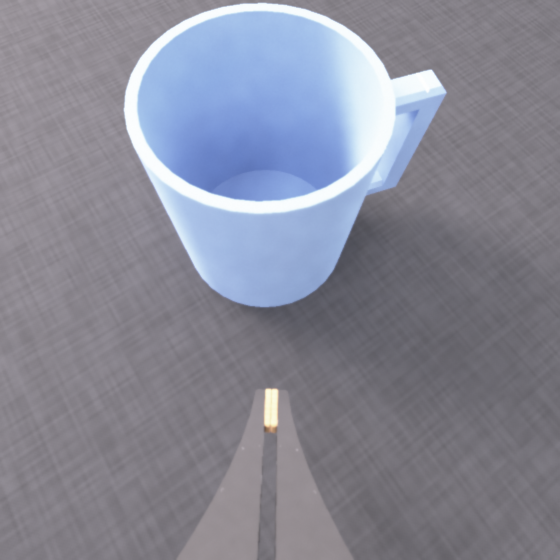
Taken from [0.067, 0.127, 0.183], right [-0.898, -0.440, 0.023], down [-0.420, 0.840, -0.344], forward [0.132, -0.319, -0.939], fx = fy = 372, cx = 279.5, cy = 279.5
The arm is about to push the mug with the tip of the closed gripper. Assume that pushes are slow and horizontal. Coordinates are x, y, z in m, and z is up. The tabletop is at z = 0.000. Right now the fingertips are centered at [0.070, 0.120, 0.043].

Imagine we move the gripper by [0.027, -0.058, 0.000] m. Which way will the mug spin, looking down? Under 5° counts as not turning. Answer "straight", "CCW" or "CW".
straight

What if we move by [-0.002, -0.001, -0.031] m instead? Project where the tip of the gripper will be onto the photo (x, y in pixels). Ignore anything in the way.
[276, 397]

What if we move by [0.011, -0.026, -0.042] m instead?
[275, 339]
